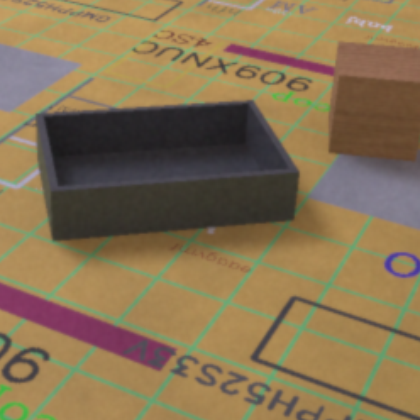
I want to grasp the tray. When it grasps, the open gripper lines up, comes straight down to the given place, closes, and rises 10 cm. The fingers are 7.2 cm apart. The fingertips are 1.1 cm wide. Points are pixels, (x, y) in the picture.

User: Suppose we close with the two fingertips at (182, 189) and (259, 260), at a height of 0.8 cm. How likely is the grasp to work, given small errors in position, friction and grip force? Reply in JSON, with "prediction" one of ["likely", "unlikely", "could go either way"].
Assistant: {"prediction": "likely"}
